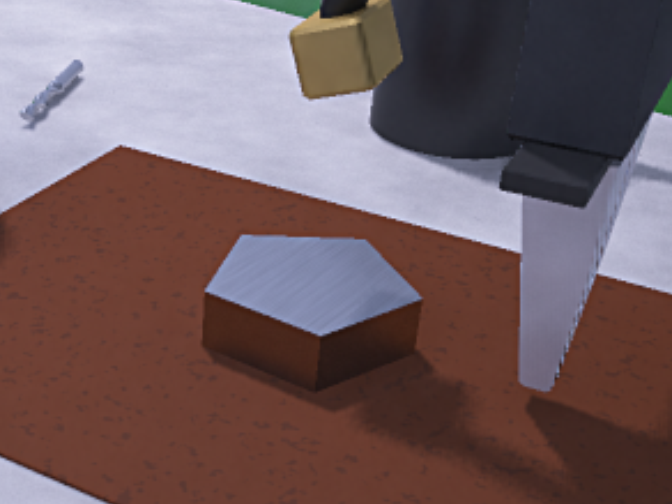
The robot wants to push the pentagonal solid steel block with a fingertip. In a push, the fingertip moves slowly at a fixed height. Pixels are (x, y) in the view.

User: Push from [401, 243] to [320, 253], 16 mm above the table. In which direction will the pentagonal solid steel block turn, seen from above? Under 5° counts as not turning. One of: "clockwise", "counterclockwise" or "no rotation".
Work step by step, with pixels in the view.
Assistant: In the view, it goes mostly left.
The center of mass is at [307, 305]. Projected to the push's height, it's at [308, 292].
The push's line passes above the center of mass.
Pushing left, above the center of mass, turns it counterclockwise.
Answer: counterclockwise
